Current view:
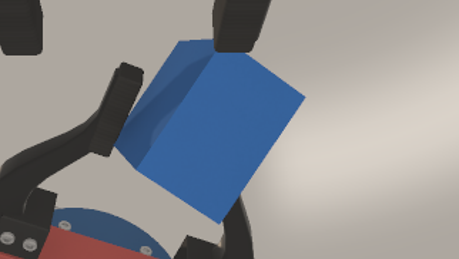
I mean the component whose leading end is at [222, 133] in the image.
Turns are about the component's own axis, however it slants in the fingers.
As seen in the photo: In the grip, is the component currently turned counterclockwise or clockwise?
clockwise

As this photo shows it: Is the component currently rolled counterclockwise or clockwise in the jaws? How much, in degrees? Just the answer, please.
clockwise, 15 degrees

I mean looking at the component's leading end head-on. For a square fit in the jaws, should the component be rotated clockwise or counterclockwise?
counterclockwise
